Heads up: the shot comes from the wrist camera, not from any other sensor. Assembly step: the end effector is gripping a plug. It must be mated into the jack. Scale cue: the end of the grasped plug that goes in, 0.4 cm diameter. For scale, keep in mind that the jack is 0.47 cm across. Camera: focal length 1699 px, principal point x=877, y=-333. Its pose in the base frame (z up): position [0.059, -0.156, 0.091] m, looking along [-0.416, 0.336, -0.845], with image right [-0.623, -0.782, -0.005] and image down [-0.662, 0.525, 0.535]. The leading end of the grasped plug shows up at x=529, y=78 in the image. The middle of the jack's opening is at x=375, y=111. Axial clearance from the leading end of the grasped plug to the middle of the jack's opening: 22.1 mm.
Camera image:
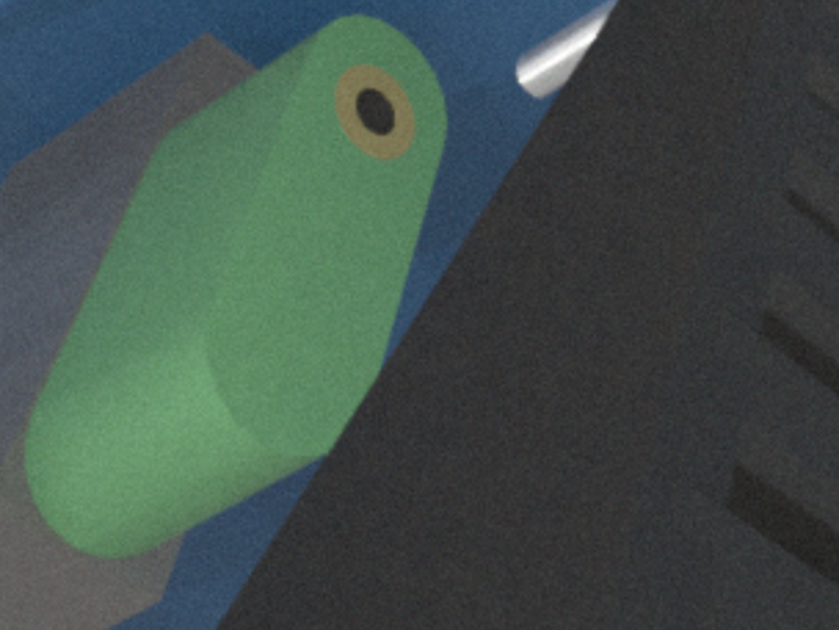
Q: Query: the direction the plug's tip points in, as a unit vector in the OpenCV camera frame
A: [-0.78, 0.52, 0.34]
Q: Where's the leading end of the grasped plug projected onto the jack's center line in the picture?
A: x=547, y=1
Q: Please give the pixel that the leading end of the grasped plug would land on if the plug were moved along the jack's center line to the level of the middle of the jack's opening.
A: x=348, y=190
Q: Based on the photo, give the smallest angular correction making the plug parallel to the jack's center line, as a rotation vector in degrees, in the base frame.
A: [0, 0, 0]
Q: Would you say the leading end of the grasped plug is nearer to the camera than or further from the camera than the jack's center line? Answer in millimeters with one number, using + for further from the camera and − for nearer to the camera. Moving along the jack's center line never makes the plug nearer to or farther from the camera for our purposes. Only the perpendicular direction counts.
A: -7.8
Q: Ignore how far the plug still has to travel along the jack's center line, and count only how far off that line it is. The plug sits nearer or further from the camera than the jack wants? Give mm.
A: Nearer, 7.8 mm.
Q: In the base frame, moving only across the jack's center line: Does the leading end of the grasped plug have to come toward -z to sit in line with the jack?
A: Yes
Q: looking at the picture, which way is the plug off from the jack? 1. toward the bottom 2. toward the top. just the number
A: 1
